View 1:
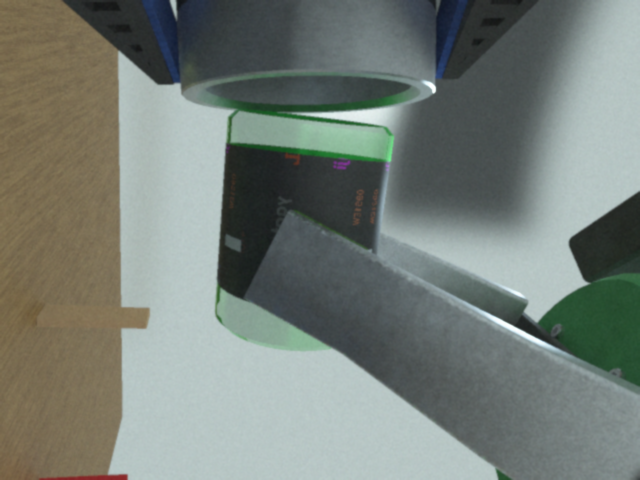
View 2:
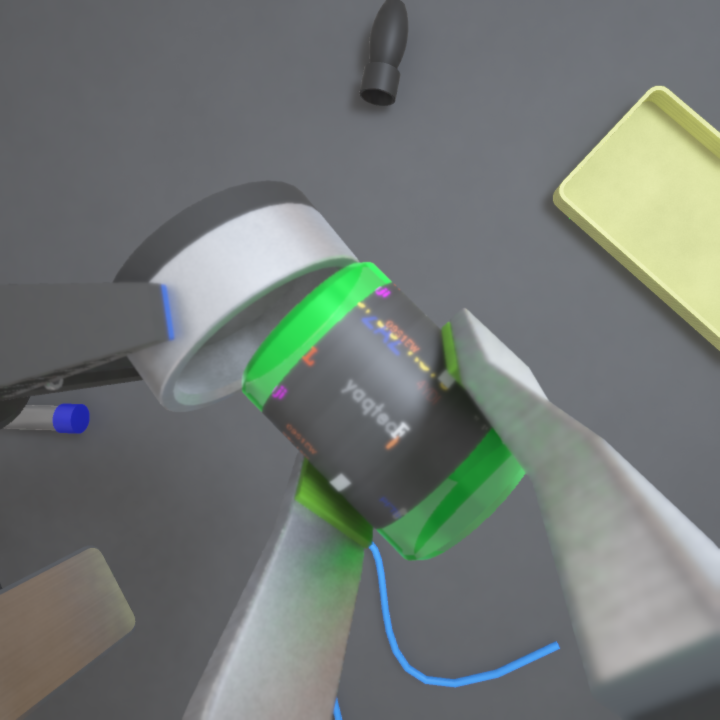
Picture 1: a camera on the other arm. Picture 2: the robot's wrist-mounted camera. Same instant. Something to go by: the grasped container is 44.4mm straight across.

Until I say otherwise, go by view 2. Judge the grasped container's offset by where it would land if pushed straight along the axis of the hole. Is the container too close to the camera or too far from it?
Too close

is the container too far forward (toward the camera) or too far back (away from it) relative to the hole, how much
too far forward, 4.8 mm

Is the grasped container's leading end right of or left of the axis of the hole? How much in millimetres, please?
9.3 mm right

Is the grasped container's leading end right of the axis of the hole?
Yes

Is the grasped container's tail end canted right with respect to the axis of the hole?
Yes

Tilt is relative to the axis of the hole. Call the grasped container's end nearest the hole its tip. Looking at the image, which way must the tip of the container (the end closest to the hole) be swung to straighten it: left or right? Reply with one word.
right

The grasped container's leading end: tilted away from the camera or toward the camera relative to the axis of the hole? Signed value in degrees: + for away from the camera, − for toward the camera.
-5.0

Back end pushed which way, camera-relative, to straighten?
Toward the camera.
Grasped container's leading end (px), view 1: (312, 118)
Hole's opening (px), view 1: (308, 98)
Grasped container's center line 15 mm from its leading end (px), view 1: (306, 174)
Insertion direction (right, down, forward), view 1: [-0.02, -0.99, -0.14]
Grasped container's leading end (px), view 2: (304, 324)
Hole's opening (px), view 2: (269, 339)
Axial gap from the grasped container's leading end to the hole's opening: 3.8 mm
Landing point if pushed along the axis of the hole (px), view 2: (295, 312)
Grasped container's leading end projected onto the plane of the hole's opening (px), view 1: (311, 104)

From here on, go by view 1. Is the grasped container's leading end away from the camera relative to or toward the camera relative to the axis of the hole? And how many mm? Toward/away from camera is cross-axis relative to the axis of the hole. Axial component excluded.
10.4 mm away

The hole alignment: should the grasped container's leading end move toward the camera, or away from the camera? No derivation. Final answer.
Toward
